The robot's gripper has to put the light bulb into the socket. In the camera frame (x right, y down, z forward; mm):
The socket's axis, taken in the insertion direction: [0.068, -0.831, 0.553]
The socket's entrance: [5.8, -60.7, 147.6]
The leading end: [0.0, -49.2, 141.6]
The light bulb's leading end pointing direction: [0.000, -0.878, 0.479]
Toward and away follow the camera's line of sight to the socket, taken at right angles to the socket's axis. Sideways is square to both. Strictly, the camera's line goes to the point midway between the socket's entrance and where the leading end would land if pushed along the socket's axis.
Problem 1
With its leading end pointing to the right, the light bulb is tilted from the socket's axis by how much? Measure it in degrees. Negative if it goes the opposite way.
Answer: -4

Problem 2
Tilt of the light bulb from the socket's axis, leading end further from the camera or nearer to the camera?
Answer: nearer

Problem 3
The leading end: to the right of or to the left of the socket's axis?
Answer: left

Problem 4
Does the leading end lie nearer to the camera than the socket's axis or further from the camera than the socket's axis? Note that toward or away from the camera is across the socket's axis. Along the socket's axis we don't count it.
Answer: further
